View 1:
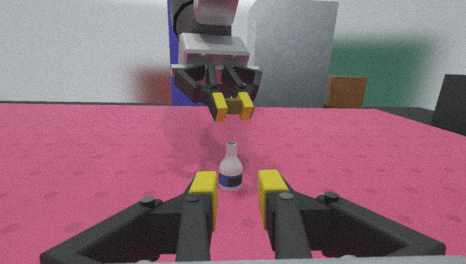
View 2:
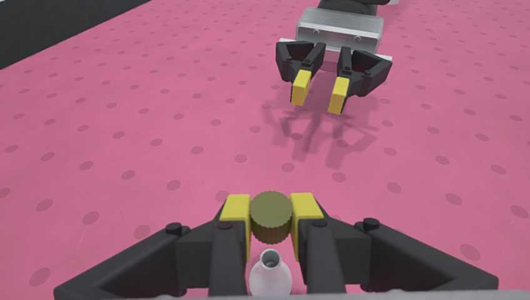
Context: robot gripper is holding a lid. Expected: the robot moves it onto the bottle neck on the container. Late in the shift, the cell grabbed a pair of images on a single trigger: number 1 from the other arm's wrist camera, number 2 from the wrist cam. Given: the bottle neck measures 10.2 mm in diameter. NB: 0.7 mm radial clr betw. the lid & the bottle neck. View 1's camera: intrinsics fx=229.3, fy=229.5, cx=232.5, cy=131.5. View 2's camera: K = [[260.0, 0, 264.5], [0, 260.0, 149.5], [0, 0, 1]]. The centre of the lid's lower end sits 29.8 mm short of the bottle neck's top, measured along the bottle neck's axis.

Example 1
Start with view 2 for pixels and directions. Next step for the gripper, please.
It's lined up and straight, so guide it straight on.
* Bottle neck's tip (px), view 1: (231, 143)
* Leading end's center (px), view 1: (232, 112)
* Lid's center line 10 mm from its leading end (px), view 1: (232, 101)
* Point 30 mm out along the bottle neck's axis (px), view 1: (232, 112)
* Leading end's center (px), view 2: (270, 225)
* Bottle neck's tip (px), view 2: (270, 258)
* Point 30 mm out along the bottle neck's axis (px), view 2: (270, 225)
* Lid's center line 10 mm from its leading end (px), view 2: (271, 211)
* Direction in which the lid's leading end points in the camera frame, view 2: [0.01, 0.73, 0.69]
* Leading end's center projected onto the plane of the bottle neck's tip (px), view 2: (270, 258)
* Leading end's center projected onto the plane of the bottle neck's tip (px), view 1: (231, 143)

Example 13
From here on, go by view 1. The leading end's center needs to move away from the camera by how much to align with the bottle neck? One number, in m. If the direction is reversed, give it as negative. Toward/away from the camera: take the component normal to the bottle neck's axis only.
0.000

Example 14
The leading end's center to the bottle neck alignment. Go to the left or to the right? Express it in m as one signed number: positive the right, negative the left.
0.000
